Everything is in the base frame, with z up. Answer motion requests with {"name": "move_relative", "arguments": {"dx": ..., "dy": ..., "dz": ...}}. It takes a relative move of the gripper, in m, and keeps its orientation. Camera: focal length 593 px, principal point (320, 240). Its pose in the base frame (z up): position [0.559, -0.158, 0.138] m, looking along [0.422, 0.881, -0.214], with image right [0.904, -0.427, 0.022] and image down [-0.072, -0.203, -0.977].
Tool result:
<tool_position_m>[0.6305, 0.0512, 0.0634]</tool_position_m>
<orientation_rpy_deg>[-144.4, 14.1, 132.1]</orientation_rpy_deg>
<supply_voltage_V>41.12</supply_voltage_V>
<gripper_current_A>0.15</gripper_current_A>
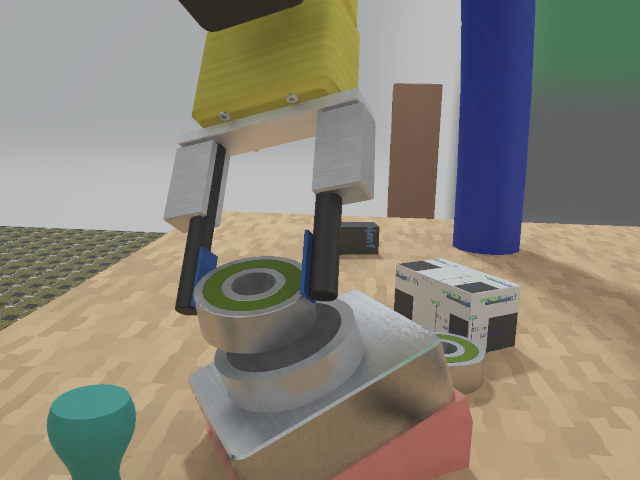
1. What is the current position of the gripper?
[0.6305, 0.0512, 0.0634]
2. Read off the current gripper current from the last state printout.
0.15 A
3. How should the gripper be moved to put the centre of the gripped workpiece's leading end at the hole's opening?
{"name": "move_relative", "arguments": {"dx": 0.0060, "dy": -0.0120, "dz": -0.0035}}
